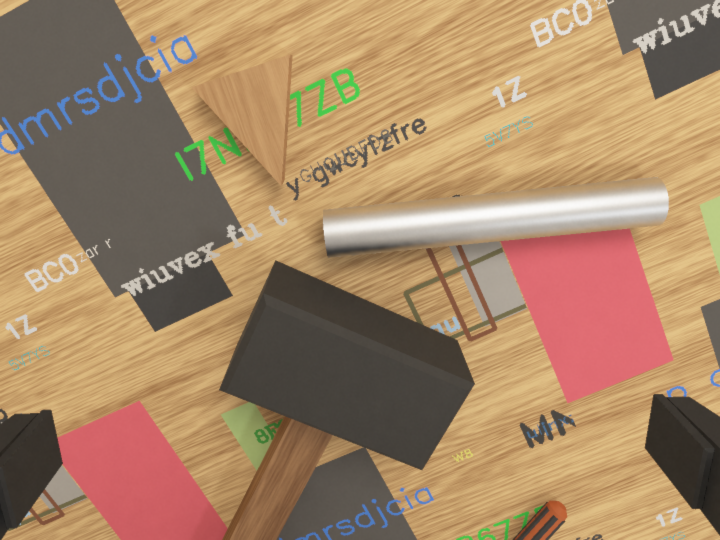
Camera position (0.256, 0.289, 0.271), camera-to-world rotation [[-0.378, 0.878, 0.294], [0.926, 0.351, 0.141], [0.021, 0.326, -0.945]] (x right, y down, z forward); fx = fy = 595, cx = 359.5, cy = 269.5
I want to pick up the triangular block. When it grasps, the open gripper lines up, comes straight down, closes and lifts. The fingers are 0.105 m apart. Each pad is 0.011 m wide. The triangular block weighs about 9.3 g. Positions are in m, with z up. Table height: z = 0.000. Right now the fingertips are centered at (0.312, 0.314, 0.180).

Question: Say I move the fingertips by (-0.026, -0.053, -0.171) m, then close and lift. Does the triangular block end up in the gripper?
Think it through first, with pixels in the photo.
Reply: Open fingertips: (133, 110) and (380, 106)
Their height above the table: 0.008 m
Way in: clear.
The fingers overlap it by 0.006 m from their tips.
Width at the pads: 0.033 m
Once gripped, the pads press on it about 25° from head-on.
Weight: about 9.3 g
Center of mass: (257, 109), 0.003 m horizontally from the middle of where it's gripped
The pads can hold that.
Answer: Yes

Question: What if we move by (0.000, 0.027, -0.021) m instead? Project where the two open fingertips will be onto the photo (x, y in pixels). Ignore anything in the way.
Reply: (228, 417) and (708, 405)

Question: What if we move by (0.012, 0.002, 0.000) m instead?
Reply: (55, 491) and (624, 475)
